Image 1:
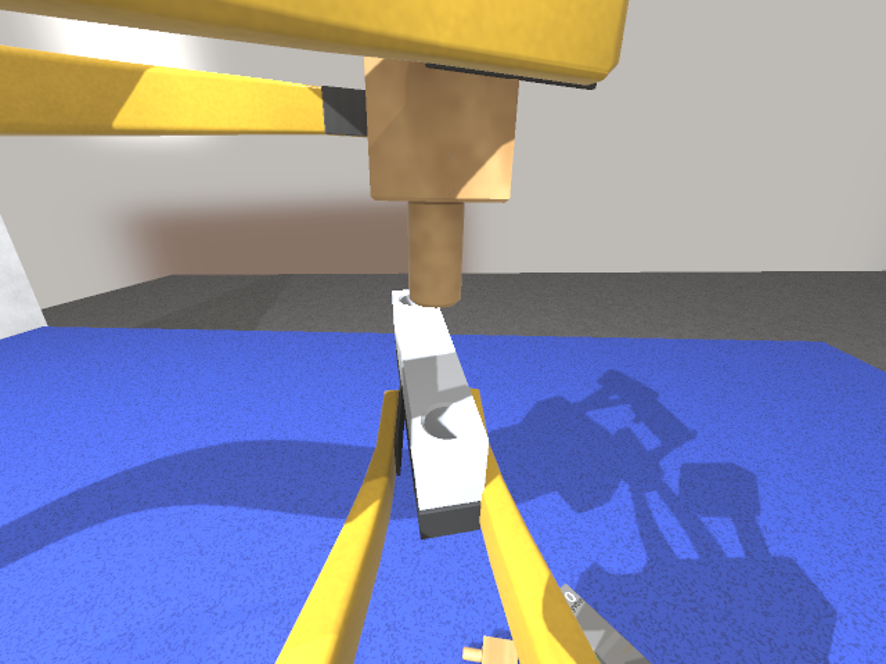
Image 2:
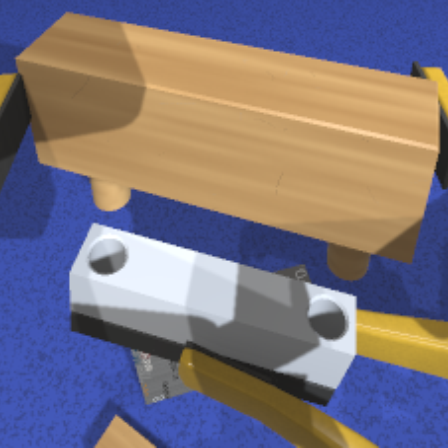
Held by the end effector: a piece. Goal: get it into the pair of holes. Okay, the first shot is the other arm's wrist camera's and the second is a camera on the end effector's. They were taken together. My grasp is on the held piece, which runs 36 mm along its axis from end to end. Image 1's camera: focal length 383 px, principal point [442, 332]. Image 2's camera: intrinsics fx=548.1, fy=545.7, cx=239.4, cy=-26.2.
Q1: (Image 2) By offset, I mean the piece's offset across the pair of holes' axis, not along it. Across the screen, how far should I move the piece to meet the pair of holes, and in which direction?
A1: 1.1 mm to the right
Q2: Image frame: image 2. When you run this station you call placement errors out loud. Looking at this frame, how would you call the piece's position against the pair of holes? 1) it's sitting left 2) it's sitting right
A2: 1
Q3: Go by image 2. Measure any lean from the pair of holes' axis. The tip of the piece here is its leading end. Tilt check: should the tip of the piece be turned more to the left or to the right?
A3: left
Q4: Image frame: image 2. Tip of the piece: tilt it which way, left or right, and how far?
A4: 9.0° to the left
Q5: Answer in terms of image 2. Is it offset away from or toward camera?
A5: Away
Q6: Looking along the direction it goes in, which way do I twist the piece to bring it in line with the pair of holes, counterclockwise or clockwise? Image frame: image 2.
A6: Twist it 6.5° counterclockwise.
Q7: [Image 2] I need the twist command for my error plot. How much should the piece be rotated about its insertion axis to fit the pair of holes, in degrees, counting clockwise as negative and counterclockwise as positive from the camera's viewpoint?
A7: 6.5°
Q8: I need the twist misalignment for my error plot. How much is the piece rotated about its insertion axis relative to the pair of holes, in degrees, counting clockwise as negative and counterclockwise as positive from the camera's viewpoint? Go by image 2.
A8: -6.5°
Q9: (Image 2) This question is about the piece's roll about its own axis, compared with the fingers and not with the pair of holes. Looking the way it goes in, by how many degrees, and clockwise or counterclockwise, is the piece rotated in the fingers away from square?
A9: It's rotated 19.3° clockwise away from square.
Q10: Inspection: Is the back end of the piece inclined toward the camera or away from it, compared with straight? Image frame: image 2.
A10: The back end is inclined 2.5° away from the camera.
